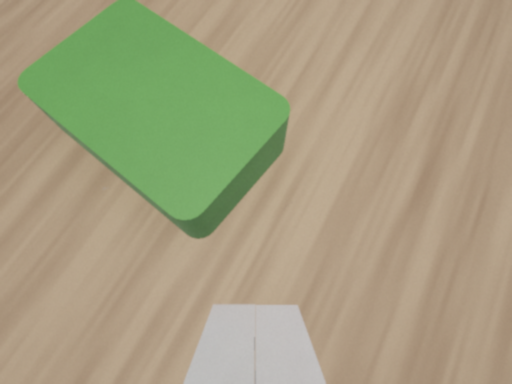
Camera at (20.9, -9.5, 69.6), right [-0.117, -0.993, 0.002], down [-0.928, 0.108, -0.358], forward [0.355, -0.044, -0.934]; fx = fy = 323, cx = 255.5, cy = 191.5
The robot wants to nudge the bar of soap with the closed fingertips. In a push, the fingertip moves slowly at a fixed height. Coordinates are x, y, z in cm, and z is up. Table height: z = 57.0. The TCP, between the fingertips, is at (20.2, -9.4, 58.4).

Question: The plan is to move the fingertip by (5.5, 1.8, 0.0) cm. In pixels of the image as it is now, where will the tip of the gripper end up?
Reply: (189, 184)

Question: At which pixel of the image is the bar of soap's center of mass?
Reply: (161, 114)

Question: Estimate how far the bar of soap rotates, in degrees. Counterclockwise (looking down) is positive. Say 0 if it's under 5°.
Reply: 0

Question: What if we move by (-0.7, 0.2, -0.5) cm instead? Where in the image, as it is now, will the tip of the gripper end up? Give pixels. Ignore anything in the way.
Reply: (252, 361)

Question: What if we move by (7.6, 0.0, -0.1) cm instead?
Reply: (232, 131)
